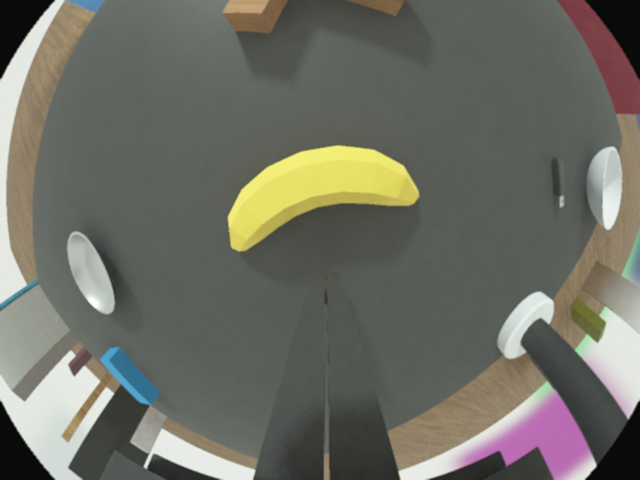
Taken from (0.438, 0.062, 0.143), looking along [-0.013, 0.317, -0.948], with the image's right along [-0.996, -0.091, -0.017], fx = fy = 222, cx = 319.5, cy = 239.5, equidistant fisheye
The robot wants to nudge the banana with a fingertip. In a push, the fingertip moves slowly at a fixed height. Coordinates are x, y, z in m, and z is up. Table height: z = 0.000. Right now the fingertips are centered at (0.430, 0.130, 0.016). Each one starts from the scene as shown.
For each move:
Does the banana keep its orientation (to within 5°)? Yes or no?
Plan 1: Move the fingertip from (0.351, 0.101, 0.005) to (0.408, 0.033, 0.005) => No
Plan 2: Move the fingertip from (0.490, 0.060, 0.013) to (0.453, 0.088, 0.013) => No
